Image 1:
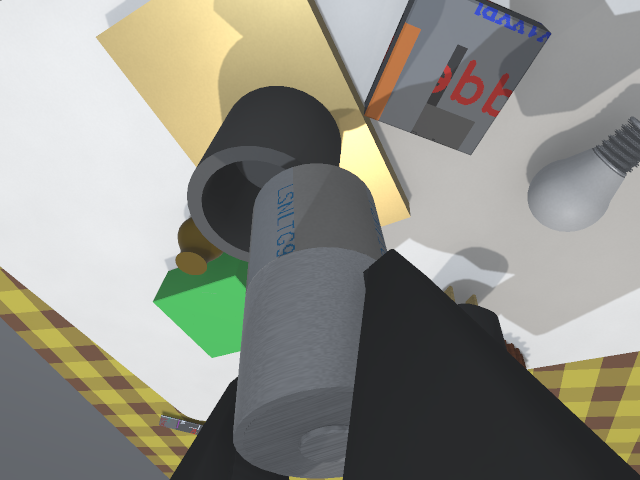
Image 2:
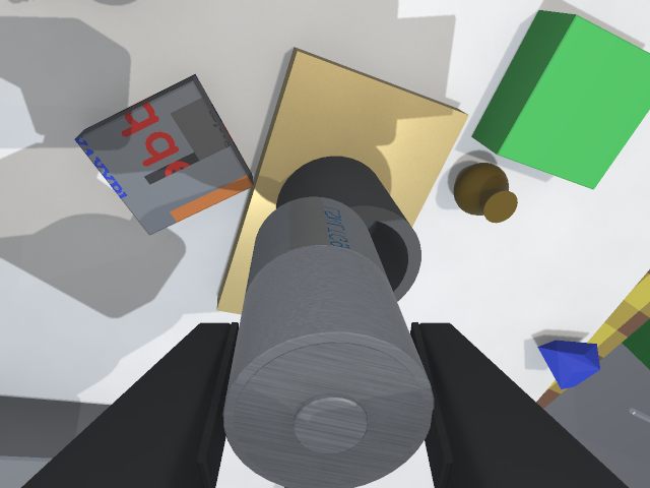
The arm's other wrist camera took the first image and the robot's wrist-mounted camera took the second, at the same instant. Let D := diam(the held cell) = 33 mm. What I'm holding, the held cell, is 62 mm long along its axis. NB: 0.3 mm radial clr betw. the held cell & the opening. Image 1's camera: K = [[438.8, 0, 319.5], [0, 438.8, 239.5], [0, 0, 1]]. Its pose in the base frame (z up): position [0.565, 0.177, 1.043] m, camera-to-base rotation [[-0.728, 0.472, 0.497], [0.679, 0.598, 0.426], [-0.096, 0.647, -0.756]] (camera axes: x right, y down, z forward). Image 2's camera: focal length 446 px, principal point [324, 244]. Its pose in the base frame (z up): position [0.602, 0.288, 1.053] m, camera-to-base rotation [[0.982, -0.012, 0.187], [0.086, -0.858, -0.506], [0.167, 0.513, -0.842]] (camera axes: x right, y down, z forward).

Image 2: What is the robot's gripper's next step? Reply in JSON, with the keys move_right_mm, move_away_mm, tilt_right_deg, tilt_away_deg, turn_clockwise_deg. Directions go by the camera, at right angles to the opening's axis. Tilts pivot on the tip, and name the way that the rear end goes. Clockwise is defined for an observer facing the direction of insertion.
{"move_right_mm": 10.0, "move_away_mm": 13.2, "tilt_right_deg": 4, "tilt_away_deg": 8, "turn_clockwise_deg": 0}
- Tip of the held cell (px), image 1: [314, 215]
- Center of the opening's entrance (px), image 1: [259, 211]
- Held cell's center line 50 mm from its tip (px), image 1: [328, 380]
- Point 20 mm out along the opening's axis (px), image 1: [243, 259]
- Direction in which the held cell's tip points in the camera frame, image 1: [-0.06, -0.65, 0.75]
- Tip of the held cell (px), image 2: [313, 252]
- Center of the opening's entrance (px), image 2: [355, 268]
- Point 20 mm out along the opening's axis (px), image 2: [371, 310]
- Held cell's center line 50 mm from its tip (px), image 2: [325, 373]
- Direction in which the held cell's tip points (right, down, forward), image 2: [-0.07, -0.41, 0.91]
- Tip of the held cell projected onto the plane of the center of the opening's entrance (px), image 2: [311, 244]
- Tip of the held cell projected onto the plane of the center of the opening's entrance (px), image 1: [316, 205]

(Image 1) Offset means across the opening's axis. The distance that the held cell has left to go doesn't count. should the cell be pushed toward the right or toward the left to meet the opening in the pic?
toward the left
